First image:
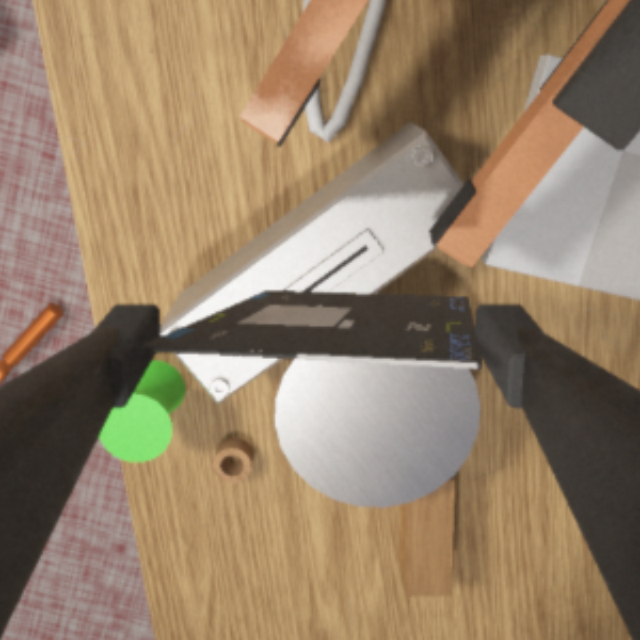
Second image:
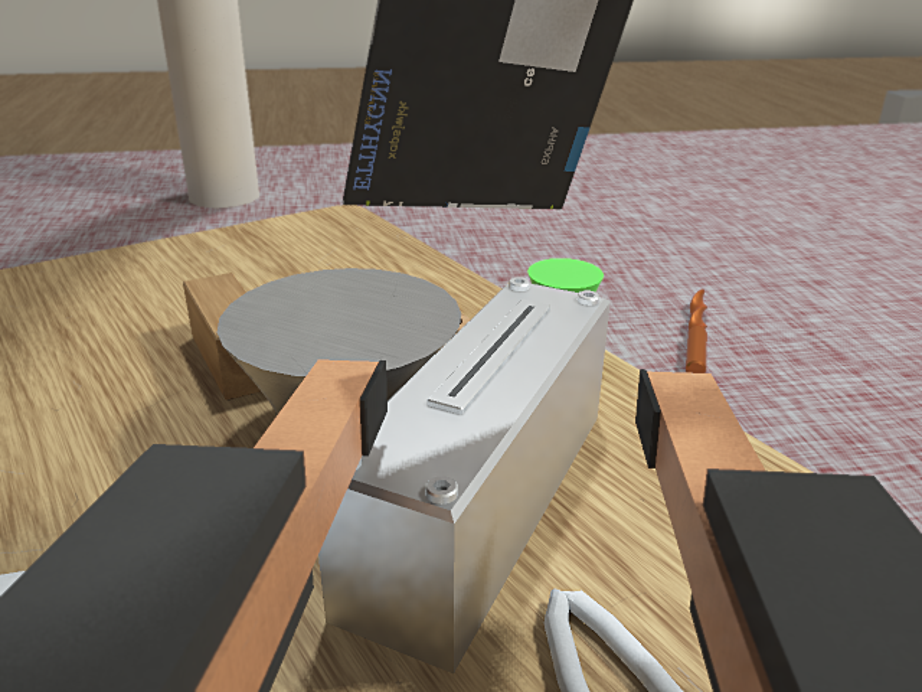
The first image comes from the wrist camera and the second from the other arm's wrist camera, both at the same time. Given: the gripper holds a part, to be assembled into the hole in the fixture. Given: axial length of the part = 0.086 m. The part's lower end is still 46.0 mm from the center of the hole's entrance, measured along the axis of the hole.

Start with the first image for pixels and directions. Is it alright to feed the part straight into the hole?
Not yet. Swing the part's rear end 9 deg right and 11 deg away from the camera, pivoting on its leading end. Roll it 37 deg counterclockwise, as seen from its rear end. Move the part 19.2 mm left and 13.7 mm away from the camera. Then guide it straight in.
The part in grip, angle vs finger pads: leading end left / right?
right
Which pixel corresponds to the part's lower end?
(365, 294)
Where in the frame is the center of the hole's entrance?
(300, 295)
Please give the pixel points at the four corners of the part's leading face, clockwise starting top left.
(271, 289), (462, 296), (462, 299), (271, 293)
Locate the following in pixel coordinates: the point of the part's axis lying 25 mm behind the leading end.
(353, 306)
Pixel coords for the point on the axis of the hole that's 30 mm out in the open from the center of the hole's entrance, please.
(297, 326)
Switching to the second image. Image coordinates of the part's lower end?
(460, 207)
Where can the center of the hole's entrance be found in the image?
(495, 346)
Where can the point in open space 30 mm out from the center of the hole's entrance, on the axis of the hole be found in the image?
(499, 240)
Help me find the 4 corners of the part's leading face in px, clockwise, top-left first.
(348, 203), (555, 208), (557, 209), (350, 205)
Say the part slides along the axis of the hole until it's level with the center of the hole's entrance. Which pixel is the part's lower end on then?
(459, 388)
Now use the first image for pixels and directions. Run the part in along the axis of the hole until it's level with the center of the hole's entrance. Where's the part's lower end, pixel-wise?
(356, 253)
